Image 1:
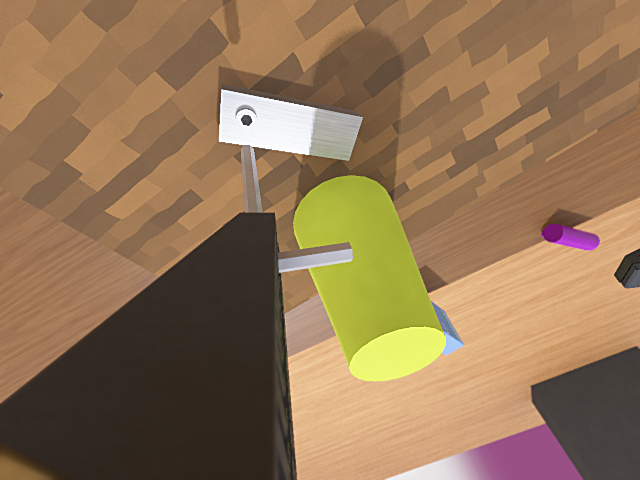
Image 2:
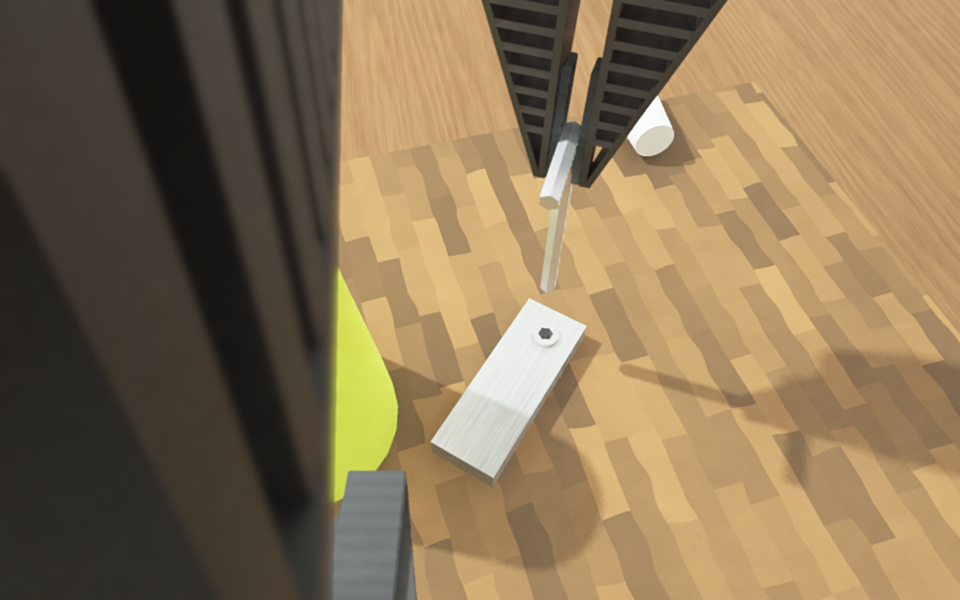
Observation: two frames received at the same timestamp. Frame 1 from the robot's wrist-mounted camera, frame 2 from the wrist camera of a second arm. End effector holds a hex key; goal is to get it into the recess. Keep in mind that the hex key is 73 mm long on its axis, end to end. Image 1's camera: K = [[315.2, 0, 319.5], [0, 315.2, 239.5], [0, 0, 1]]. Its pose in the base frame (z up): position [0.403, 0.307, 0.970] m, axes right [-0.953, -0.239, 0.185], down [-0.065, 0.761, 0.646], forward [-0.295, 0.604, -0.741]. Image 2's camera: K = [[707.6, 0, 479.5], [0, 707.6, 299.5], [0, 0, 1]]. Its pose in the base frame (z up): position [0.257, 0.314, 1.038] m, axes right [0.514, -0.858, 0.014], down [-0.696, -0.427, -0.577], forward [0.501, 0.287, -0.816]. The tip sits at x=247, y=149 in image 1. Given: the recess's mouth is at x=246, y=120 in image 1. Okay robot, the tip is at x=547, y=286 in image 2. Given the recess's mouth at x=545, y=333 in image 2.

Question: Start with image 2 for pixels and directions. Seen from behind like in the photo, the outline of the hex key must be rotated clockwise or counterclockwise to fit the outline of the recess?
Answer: clockwise
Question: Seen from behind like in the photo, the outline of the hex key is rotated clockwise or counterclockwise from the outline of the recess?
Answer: counterclockwise
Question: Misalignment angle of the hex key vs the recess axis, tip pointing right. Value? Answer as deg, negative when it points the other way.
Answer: 0.1
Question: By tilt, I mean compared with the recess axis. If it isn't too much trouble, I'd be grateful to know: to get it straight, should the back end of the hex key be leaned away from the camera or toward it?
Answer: Away
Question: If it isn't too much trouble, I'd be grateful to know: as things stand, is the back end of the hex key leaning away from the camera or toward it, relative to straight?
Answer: Toward
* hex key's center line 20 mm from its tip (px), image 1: x=249, y=172
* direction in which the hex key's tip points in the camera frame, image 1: [-0.21, -0.64, 0.74]
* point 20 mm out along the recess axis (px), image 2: x=550, y=303
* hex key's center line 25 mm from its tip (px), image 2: x=554, y=242
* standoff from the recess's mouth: 28.6 mm
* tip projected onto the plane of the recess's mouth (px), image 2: x=540, y=331
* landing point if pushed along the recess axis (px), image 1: x=246, y=124
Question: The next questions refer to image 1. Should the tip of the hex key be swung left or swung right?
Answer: It should be swung right.
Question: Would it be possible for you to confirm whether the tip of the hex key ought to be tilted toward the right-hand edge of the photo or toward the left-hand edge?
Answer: It ought to be tilted toward the right-hand edge.
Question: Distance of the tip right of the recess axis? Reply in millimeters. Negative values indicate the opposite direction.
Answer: -0.1
